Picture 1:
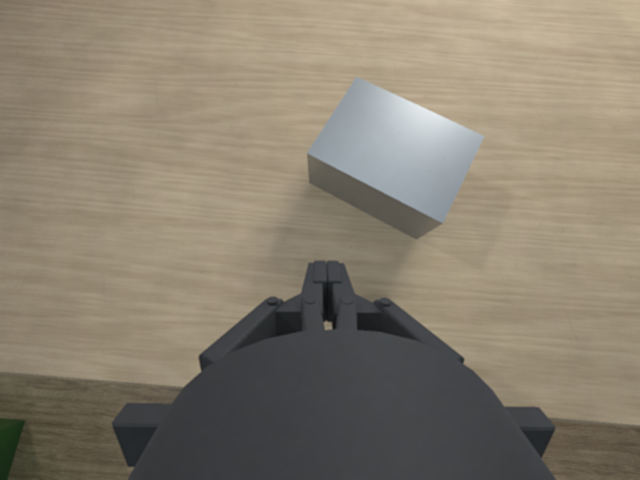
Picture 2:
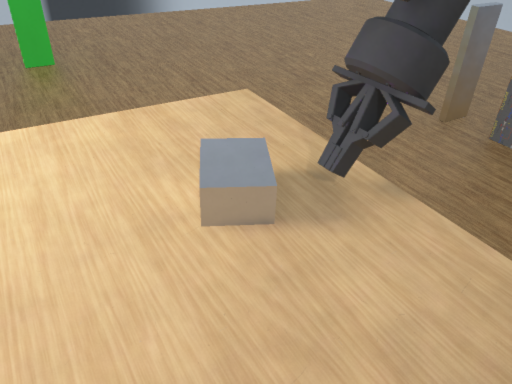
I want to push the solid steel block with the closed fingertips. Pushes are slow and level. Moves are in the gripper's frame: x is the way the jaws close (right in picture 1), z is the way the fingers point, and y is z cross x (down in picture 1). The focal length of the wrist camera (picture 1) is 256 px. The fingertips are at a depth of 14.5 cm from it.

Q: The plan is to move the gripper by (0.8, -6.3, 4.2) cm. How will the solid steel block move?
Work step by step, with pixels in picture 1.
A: The push goes from (325, 279) to (339, 159).
In picture 1, it goes mostly up.
The center of mass is at (387, 162). Projected to the push's height, it's at (390, 157).
The push's line passes left of the center of mass.
Pushing up, left of the center of mass, turns it clockwise.
Answer: It slides, and turns clockwise by about 25° (seen from above).
